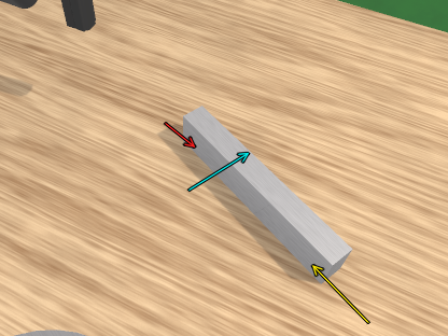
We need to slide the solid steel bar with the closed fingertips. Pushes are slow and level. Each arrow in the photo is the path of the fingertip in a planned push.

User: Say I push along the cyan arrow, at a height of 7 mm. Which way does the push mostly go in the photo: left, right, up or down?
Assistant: right

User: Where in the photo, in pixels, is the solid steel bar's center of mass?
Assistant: (256, 187)

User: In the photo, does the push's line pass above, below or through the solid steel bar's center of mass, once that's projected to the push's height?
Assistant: Above it

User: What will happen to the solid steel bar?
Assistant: It slides, and turns clockwise by about 25° (seen from above).
